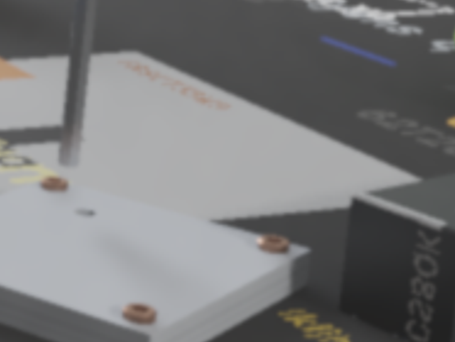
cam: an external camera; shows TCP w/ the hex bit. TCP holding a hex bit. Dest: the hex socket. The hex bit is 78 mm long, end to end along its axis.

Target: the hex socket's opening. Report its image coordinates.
(84, 212)
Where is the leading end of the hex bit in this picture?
(68, 164)
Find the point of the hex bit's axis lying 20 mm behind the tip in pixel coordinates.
(77, 78)
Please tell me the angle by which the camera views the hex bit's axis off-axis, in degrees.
71.2°
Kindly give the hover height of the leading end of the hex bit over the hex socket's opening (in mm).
9.9 mm
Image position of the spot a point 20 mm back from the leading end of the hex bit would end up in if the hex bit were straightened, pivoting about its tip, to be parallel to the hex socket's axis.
(74, 77)
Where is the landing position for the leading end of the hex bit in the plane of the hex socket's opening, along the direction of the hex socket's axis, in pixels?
(65, 206)
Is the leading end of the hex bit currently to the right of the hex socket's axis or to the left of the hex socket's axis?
left
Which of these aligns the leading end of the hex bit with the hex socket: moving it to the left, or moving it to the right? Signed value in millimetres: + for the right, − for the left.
4.3
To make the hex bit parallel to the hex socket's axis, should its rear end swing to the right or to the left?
left
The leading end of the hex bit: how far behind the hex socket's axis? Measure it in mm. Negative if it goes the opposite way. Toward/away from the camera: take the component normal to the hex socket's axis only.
2.7
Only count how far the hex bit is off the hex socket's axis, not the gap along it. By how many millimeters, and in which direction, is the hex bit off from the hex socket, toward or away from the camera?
2.7 mm away from the camera
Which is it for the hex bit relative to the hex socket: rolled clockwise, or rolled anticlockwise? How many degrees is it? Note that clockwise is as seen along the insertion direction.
Hard to tell from this view: somewhere between 64.0° clockwise and 13.0° clockwise. I'd look again from closer, or from another side.
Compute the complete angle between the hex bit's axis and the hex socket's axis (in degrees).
2.4°
